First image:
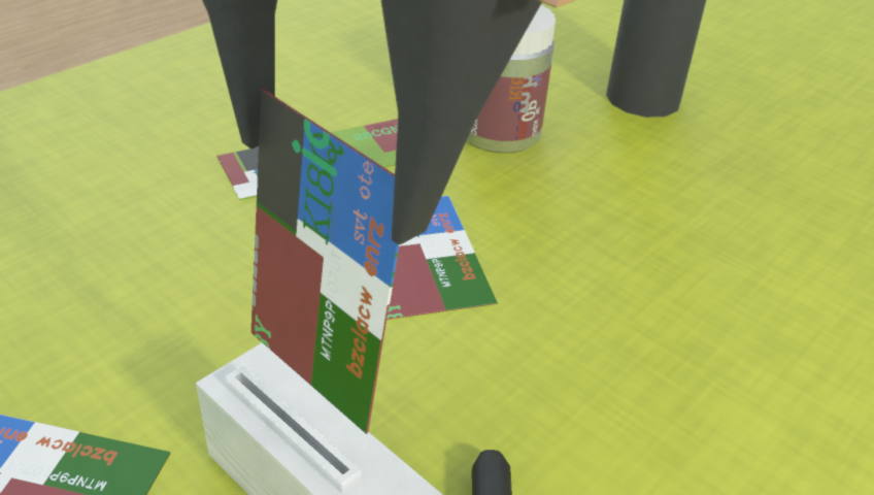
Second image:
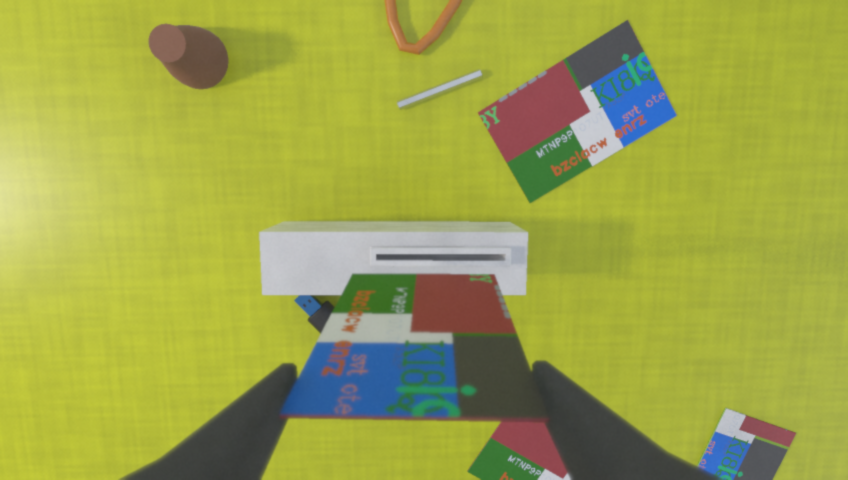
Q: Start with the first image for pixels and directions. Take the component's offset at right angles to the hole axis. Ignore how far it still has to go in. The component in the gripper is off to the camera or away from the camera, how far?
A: To the camera, 6 mm.

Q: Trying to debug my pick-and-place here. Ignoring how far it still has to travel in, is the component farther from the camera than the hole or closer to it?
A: Closer

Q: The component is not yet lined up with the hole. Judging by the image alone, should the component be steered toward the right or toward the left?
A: Toward the left

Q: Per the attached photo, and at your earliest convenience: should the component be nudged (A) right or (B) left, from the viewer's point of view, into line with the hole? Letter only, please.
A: B

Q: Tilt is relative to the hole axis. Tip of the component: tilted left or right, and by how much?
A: Left by 7°

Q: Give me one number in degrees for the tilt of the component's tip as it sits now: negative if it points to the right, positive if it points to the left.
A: +7°

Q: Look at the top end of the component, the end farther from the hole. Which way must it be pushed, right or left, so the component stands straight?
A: Left

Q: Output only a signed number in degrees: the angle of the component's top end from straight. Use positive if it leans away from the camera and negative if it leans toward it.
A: 2

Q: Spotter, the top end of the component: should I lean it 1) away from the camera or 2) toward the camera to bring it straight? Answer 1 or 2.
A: 2

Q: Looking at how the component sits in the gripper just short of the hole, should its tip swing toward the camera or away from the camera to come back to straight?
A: Its tip should swing 2° away from the camera.
